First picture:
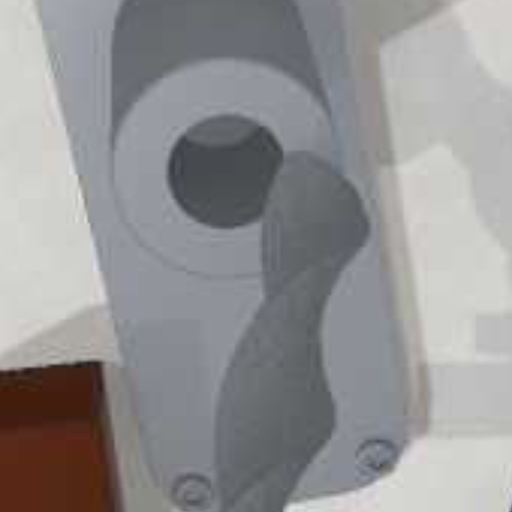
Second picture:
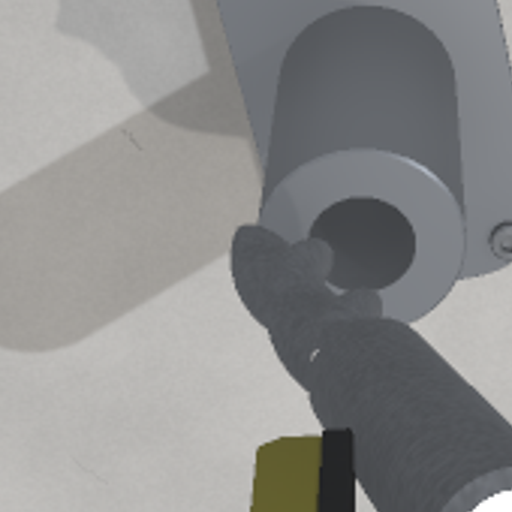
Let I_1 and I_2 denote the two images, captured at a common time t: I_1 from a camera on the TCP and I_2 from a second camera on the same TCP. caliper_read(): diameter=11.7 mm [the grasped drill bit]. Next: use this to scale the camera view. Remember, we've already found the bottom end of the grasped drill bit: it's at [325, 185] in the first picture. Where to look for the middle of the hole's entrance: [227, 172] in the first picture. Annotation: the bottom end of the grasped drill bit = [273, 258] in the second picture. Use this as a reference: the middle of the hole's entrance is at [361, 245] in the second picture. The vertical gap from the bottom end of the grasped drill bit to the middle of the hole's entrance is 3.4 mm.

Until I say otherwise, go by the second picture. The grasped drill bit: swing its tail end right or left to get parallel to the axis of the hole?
left

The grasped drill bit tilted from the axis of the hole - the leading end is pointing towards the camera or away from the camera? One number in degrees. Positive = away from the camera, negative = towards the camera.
19

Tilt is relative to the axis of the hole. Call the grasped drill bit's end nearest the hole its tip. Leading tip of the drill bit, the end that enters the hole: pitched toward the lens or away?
Away
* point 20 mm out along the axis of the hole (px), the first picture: [237, 240]
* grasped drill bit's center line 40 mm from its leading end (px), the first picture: [270, 443]
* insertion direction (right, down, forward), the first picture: [-0.10, -0.47, 0.88]
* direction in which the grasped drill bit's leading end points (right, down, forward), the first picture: [0.13, -0.71, 0.70]
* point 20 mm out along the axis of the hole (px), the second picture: [358, 329]
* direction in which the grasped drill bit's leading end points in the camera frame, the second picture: [-0.31, -0.08, 0.95]
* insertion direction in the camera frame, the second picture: [-0.10, -0.39, 0.92]
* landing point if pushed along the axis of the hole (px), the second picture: [274, 245]
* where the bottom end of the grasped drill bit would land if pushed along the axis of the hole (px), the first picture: [322, 175]

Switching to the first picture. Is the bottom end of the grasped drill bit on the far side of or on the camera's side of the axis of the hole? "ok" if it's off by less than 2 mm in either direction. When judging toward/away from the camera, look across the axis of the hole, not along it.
far side

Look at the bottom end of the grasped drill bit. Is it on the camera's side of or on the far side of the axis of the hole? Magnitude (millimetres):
far side, 2.5 mm

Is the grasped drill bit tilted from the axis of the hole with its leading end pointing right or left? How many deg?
right, 16°

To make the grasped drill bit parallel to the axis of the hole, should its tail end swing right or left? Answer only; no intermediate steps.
right
